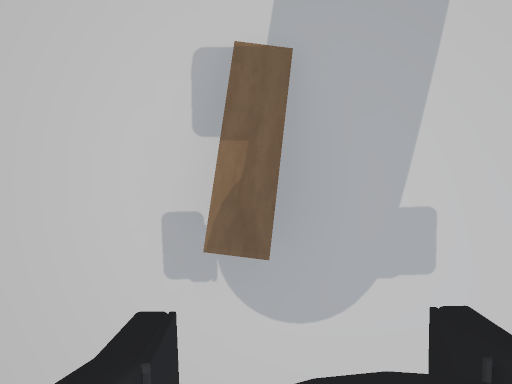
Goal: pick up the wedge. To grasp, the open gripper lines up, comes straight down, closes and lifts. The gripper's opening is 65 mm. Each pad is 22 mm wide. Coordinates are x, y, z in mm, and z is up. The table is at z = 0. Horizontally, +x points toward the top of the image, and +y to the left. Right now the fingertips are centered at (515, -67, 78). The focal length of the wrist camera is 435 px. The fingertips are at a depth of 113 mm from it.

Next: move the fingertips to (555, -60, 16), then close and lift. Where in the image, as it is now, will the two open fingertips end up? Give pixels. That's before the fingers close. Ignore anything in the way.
(185, 179) and (351, 176)

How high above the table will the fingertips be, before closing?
16 mm

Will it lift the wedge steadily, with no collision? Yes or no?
Yes
